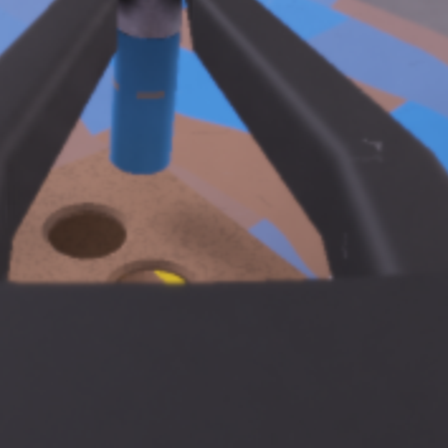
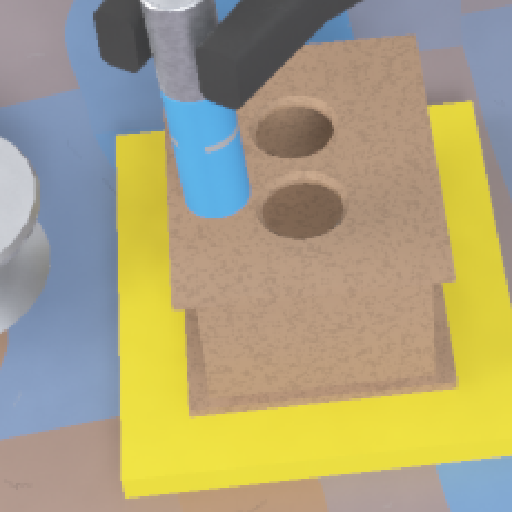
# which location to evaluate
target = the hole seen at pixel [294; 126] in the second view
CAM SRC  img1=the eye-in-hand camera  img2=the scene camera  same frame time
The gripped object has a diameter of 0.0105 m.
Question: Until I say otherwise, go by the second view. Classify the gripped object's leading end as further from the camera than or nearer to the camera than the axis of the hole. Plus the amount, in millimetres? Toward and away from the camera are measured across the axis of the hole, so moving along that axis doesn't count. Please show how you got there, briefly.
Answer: The second view: lower end at (218, 195), hole at (294, 126)
The first view: lower end at (139, 159), hole at (152, 290)
Let g be the gap along the axis, d the offset away from the second view's camera, and s the offset to the right in the second view
s ≈ -13.5 mm
In the second view it looks -9.8 mm out along the axis: 0.72 g + 0.7 d + 0.02 s = -9.8
In the first view it looks 22.2 mm out along the axis: 0.74 g - 0.52 d - 0.42 s = 22.2
Solving: g = 7.4 mm, d = -21.2 mm
Answer: Nearer, 21.2 mm

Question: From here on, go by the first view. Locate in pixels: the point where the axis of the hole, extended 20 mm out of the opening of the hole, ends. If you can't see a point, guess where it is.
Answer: (155, 186)

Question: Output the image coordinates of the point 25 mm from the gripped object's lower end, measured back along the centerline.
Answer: (148, 27)

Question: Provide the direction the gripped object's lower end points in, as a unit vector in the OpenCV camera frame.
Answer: [-0.04, 0.92, 0.39]

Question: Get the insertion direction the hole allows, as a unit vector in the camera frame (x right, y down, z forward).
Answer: [0.00, 0.91, 0.42]

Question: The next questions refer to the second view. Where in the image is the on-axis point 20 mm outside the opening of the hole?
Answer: (286, 37)

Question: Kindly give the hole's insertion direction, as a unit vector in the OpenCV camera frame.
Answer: [0.00, 0.71, 0.70]

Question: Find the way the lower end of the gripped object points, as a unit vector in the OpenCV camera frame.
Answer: [0.05, 0.70, 0.71]

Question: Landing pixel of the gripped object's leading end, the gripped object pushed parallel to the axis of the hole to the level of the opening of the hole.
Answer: (222, 227)

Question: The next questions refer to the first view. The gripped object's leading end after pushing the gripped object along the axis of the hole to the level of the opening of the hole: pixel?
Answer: (139, 194)

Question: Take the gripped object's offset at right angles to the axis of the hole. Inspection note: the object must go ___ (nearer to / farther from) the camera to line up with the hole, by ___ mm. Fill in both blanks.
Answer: Nearer to, 25.1 mm

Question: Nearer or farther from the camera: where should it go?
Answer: nearer
